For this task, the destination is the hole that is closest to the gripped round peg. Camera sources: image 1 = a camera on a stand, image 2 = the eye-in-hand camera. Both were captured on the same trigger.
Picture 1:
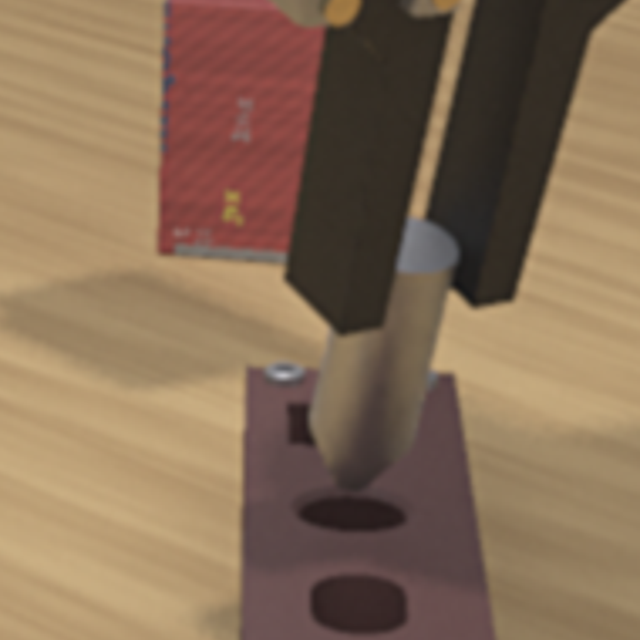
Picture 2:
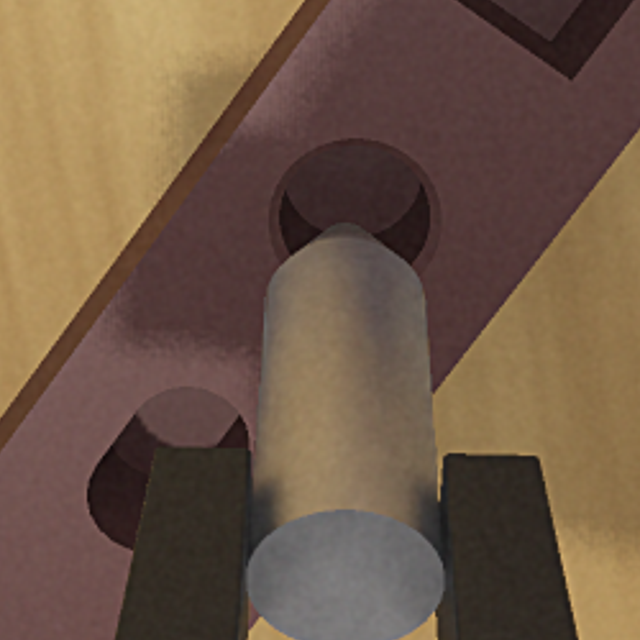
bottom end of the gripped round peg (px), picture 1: (349, 482)
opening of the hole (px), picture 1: (352, 508)
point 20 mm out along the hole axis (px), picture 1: (358, 358)
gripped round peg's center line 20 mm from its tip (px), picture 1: (379, 350)
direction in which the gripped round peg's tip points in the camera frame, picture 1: [-0.19, 0.90, 0.39]
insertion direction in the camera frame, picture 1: [-0.03, 0.98, 0.17]
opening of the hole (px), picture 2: (355, 221)
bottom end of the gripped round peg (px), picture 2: (345, 242)
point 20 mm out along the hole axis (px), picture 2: (360, 320)
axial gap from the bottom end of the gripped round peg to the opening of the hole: 3.9 mm
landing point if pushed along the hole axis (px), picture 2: (344, 225)
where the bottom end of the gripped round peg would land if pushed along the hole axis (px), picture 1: (348, 511)

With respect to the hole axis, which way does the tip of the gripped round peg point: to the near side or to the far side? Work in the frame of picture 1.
far side

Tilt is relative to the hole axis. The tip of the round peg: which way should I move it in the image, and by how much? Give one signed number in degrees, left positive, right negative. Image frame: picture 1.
-9.1°

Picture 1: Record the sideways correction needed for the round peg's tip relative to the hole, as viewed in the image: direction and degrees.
Right, 9.1°

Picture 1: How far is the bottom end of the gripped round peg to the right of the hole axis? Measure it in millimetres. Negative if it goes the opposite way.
-0.5

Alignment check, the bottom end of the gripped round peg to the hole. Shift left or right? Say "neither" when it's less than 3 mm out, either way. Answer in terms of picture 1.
neither

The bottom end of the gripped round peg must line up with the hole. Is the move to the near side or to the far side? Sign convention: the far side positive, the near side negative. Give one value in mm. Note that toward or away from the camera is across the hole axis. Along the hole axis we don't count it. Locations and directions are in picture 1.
0.9

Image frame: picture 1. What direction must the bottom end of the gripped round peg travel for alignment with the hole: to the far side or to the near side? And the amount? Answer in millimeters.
0.9 mm to the far side

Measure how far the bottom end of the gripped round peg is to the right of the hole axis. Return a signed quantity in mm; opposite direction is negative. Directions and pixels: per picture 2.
-1.0

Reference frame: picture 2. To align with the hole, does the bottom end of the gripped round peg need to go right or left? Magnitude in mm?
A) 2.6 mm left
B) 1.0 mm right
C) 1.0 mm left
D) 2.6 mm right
B
